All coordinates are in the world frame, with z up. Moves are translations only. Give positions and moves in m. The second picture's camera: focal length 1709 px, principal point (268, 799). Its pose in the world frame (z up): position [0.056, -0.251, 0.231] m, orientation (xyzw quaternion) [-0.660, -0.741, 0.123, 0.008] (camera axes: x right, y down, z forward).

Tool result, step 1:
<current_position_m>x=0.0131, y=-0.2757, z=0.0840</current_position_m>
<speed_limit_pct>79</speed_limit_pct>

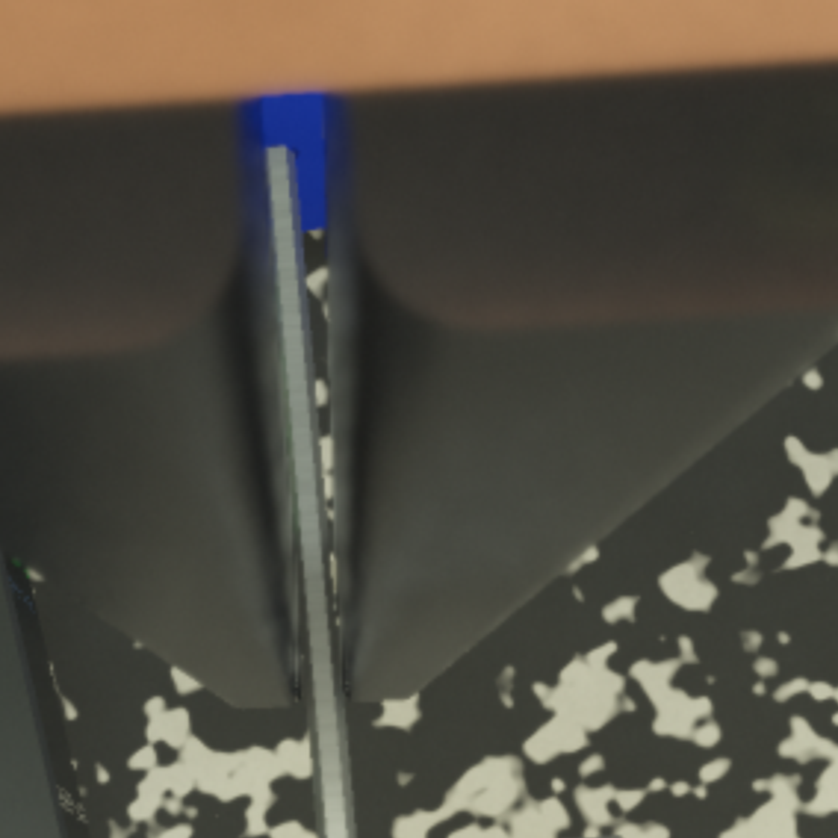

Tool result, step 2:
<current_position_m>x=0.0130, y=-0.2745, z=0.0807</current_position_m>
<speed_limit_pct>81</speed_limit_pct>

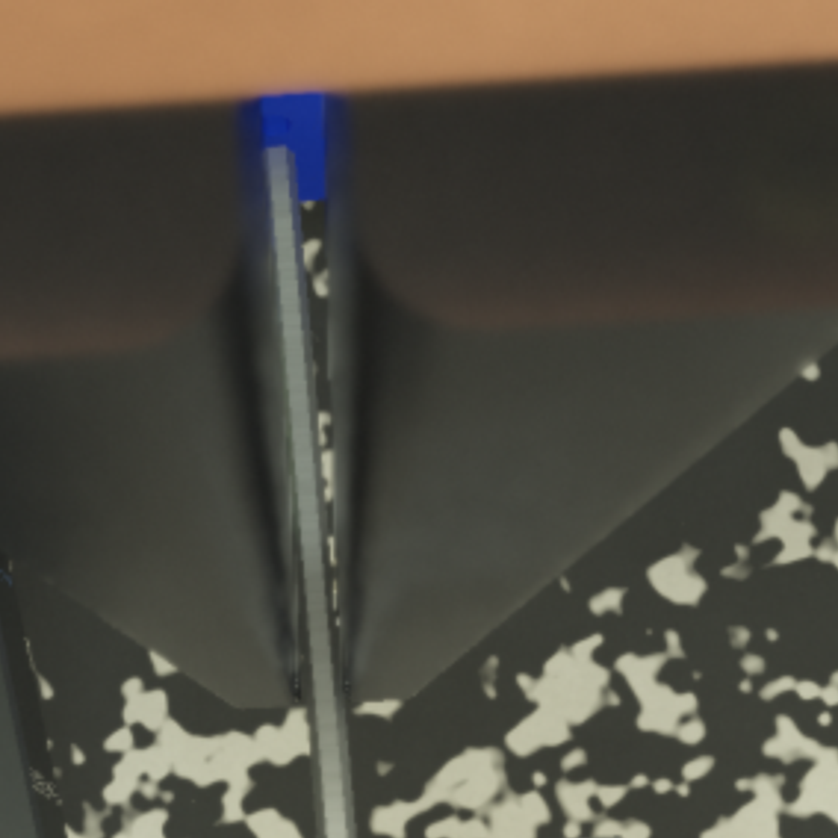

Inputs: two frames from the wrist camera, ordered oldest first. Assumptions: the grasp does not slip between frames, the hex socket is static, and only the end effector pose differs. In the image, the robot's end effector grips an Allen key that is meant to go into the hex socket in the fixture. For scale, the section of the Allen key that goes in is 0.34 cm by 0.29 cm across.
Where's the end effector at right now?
x=0.0130, y=-0.2745, z=0.0807

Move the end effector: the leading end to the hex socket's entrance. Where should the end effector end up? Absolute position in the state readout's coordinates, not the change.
x=0.0107, y=-0.2749, z=0.0818
